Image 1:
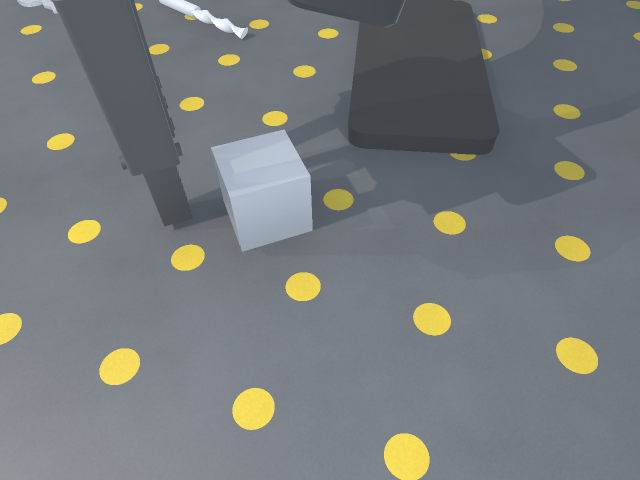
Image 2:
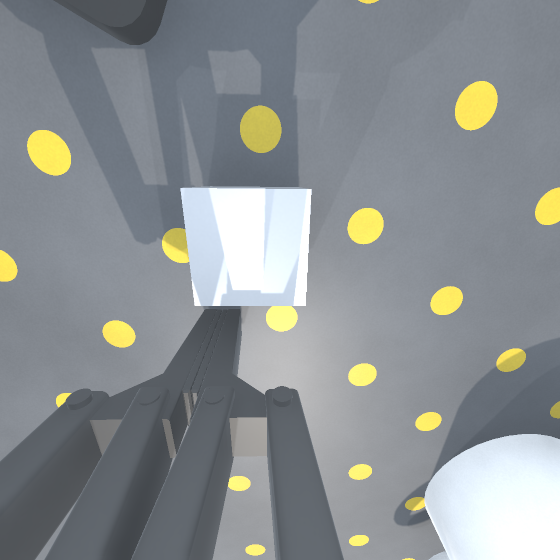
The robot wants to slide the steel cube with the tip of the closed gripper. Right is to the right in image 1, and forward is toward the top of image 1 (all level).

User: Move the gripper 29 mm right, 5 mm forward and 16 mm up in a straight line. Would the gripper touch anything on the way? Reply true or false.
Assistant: true
